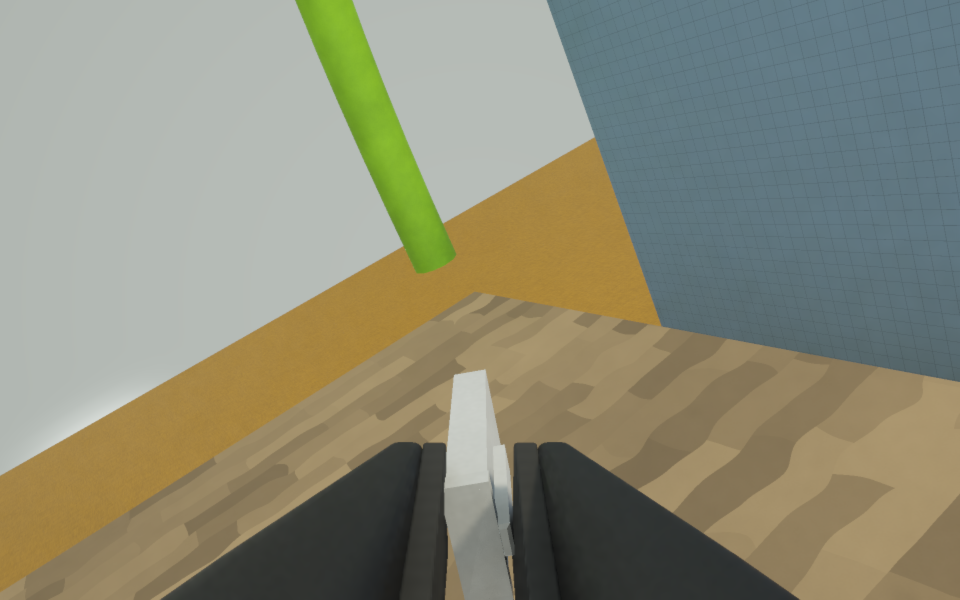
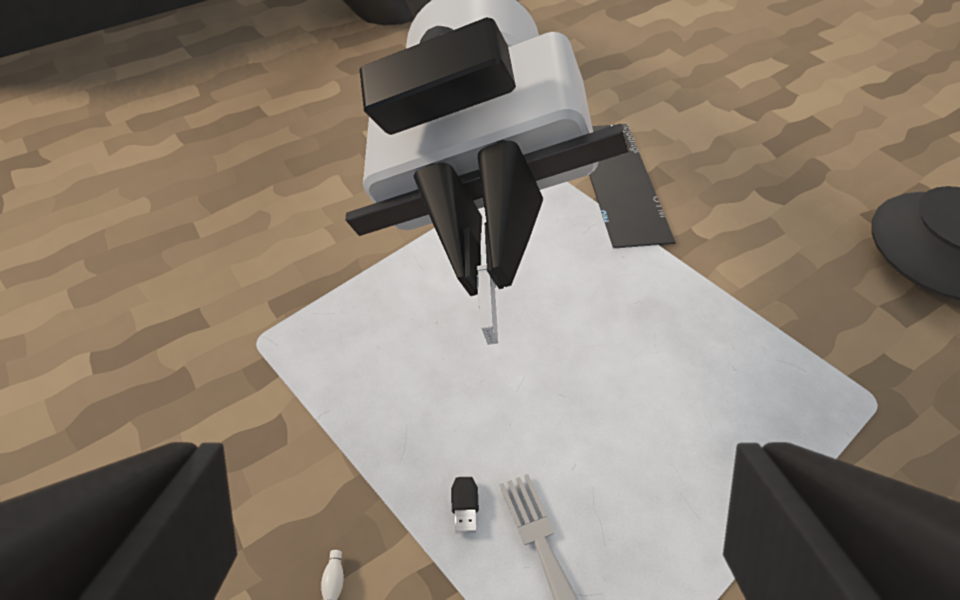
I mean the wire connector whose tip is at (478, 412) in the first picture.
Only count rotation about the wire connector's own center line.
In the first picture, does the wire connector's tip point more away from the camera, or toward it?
Away
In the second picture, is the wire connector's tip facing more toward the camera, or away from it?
Toward
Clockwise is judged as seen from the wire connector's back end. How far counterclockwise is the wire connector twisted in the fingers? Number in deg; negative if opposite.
11
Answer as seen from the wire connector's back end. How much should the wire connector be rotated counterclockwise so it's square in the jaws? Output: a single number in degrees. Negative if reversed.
-11
